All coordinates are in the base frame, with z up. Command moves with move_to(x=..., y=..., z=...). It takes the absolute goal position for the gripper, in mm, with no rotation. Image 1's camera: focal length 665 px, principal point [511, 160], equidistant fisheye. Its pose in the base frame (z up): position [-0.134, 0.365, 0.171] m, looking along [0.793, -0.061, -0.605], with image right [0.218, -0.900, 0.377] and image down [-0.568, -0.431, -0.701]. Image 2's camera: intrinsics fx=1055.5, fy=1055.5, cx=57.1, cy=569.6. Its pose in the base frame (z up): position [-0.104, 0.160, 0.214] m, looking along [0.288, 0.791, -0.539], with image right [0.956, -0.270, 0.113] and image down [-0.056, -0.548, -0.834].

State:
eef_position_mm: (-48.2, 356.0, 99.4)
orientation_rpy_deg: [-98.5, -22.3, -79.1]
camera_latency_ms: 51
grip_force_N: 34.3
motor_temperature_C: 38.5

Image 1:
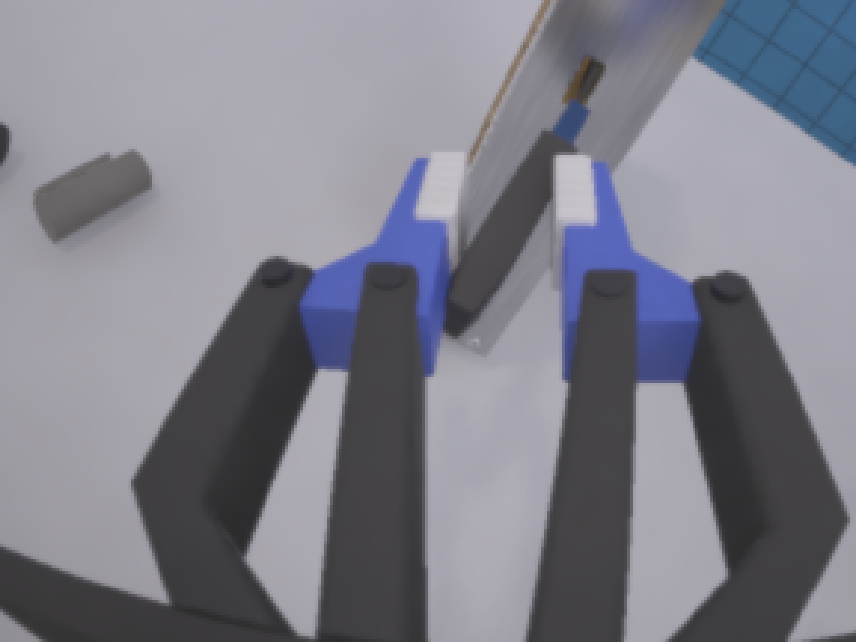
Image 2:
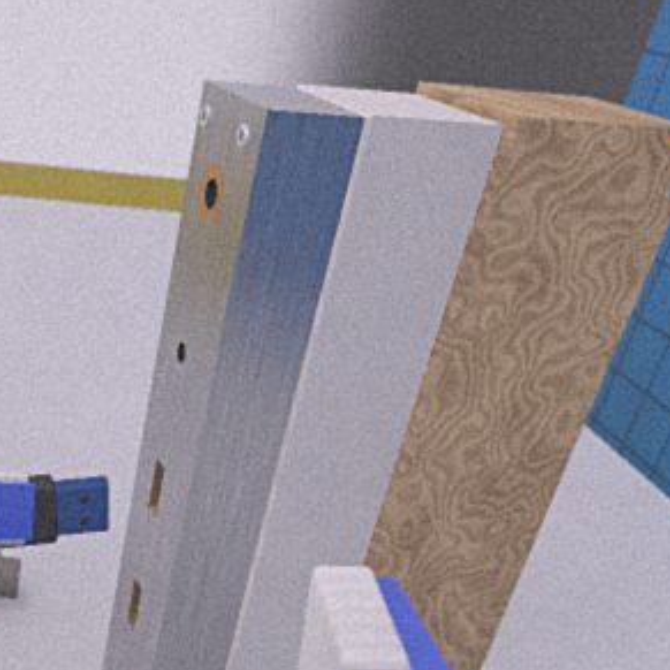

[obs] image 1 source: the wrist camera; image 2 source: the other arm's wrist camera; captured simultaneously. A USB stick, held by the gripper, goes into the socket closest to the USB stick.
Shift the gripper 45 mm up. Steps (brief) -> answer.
Now at (-48.2, 356.0, 99.4)
Move by (0.0, 0.0, 45.0)
x: -48.2 + 0.0 = -48.2
y: 356.0 + 0.0 = 356.0
z: 99.4 + 45.0 = 144.4
Answer: move_to(x=-48.2, y=356.0, z=144.4)
